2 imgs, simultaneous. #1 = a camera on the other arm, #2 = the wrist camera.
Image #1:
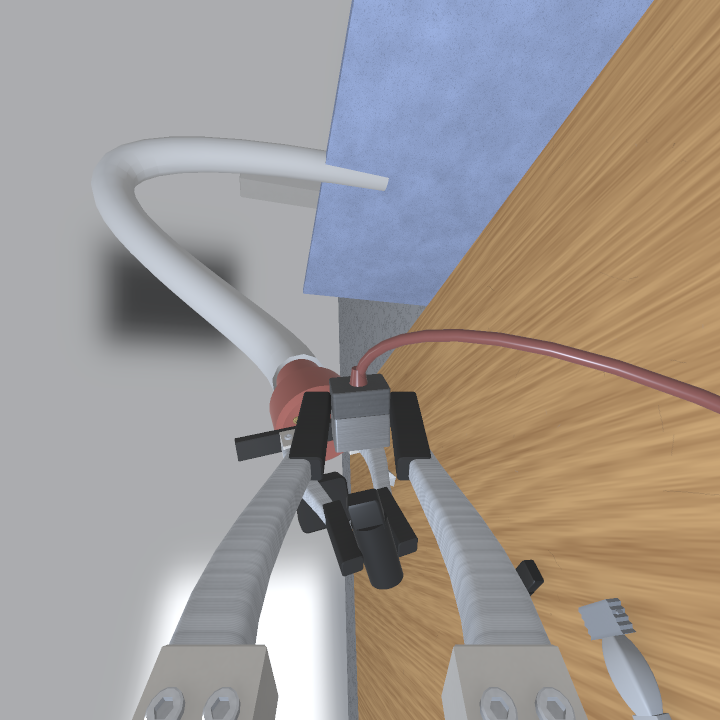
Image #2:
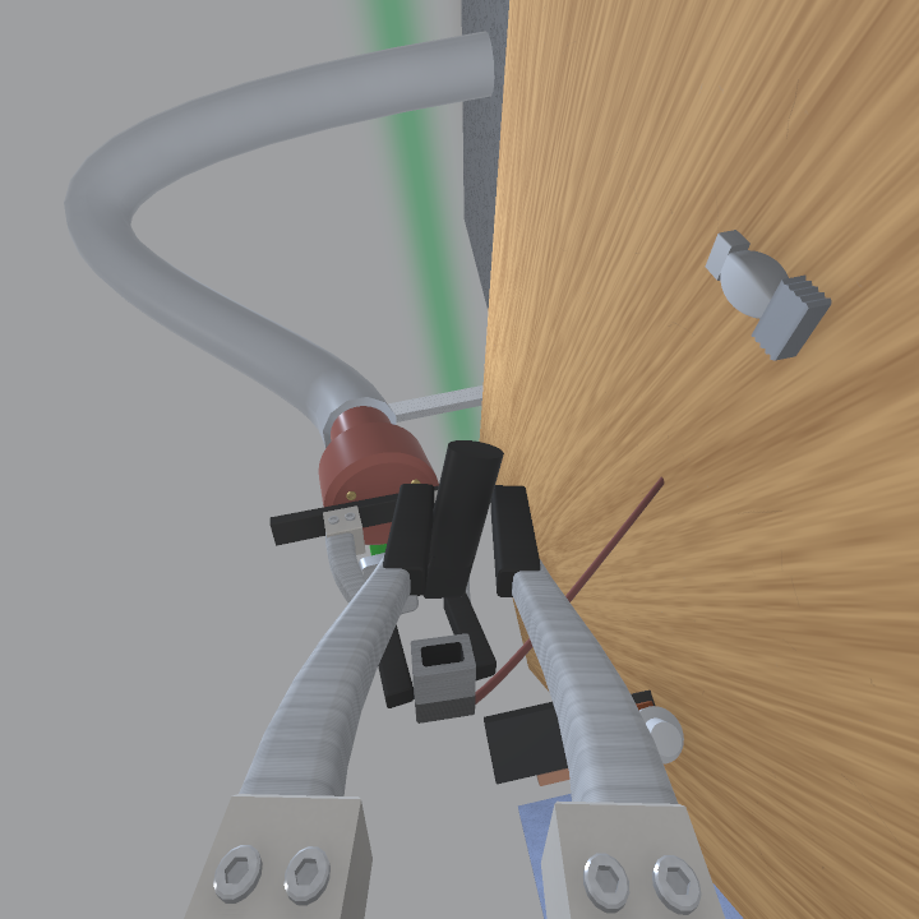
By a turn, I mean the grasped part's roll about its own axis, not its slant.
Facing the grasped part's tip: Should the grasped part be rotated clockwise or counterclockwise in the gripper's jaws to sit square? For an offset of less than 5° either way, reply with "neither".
Counterclockwise
